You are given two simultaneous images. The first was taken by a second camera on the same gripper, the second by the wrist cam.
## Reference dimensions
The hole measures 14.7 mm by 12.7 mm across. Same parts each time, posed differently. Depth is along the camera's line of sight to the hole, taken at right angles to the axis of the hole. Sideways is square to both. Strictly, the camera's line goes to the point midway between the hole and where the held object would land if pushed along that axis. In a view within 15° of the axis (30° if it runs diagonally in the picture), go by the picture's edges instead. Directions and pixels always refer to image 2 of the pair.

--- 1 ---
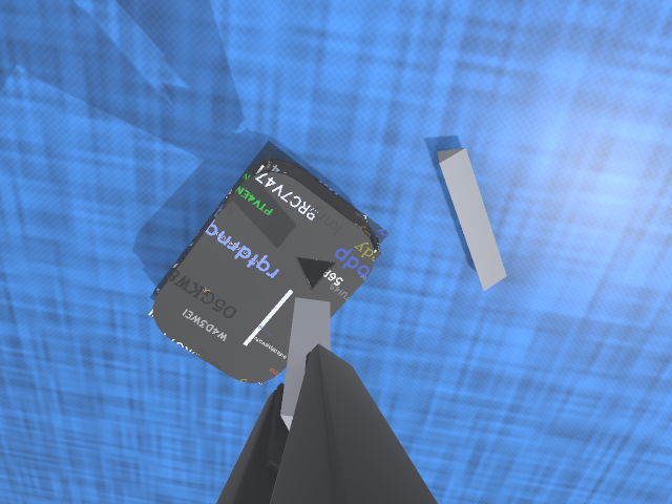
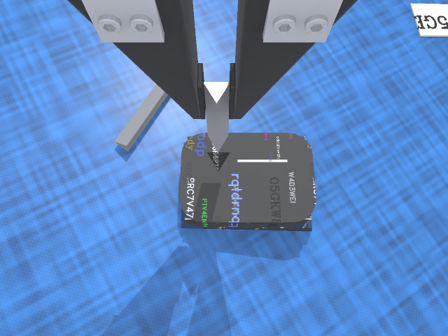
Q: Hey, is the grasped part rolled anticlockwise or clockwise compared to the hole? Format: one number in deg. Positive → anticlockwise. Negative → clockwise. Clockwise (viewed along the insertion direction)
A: 0
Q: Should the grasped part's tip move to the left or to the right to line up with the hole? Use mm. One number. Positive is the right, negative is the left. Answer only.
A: 0.0
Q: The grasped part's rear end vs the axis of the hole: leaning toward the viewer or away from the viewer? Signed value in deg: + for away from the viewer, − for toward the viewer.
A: 0

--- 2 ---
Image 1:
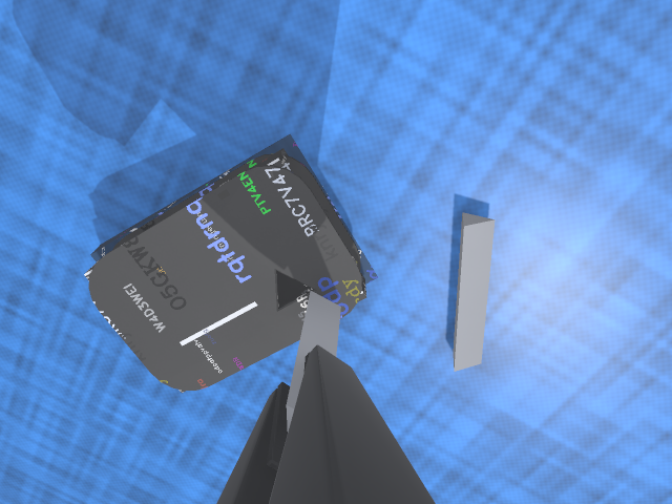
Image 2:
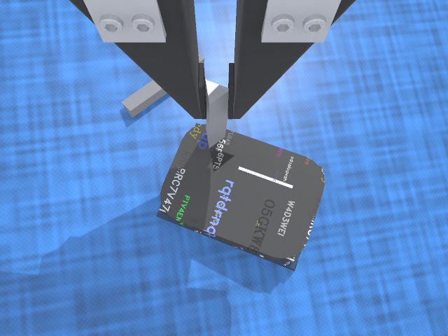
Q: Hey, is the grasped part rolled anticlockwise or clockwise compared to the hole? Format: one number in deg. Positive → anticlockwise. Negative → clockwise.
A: -1
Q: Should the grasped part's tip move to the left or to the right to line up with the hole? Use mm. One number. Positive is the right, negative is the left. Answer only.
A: 2.3
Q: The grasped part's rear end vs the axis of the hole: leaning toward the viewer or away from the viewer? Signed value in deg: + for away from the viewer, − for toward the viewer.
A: -1

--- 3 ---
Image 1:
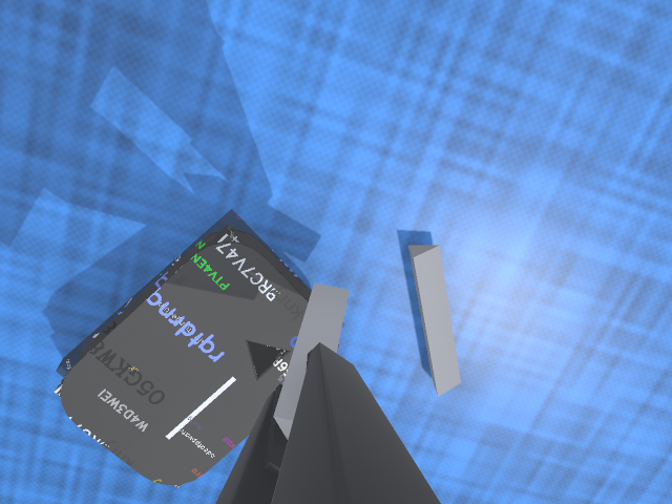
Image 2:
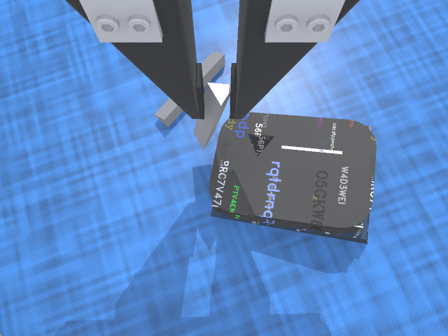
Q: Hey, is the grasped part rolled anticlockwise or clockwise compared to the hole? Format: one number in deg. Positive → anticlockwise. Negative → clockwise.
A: 11
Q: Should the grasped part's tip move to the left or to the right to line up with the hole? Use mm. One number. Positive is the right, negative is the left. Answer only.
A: 28.4
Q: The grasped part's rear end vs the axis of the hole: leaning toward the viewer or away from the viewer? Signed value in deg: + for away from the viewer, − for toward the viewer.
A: -12

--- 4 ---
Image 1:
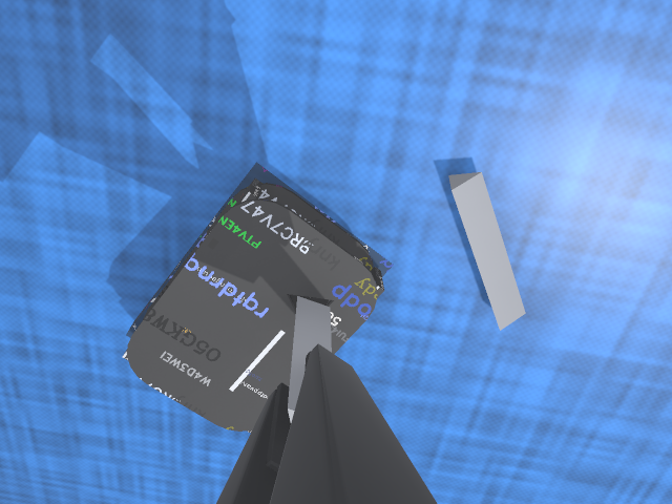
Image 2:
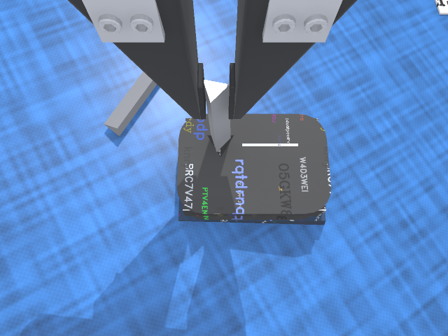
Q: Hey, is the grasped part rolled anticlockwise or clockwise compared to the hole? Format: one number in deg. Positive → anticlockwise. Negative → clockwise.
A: -13
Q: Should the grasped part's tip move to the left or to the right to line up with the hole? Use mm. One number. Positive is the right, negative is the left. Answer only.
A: 0.8
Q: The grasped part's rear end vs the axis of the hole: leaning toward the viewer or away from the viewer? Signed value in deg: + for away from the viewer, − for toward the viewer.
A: 0
